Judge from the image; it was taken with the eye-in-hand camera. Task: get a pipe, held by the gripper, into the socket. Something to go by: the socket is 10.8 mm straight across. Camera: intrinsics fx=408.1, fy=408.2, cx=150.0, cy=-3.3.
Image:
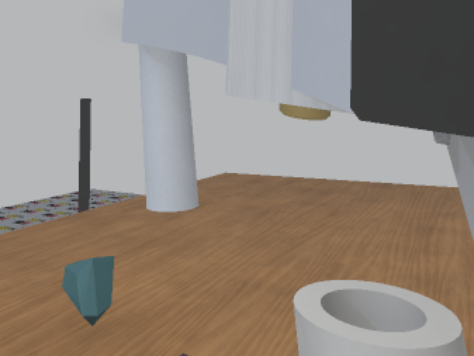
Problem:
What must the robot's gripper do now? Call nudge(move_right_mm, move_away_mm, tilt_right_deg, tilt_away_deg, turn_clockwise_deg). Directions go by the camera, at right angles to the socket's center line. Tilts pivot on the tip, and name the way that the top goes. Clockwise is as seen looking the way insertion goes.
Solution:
nudge(26.9, -29.1, 2, 0, 0)
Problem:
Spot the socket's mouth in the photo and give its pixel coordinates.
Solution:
(370, 308)
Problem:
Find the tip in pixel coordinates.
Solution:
(172, 205)
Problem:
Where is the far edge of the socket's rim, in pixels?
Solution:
(357, 289)
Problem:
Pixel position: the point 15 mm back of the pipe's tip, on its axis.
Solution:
(167, 125)
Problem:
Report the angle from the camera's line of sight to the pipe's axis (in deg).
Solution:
79
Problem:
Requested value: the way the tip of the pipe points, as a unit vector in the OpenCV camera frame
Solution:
[0.06, 0.96, -0.28]
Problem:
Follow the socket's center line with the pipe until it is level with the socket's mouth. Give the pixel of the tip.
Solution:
(173, 232)
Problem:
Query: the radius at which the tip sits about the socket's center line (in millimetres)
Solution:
40
